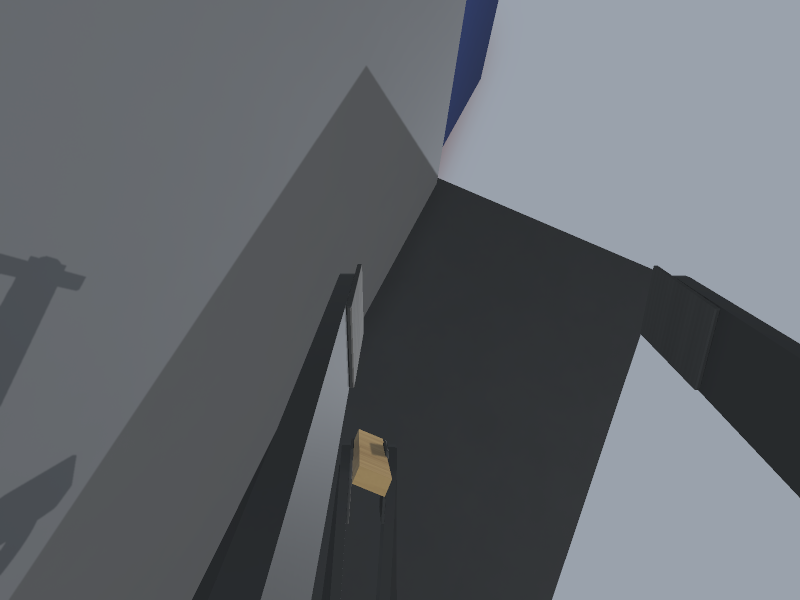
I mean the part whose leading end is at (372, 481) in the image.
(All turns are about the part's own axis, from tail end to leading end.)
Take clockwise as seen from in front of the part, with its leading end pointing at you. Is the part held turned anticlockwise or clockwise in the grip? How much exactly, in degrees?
clockwise, 19.6°
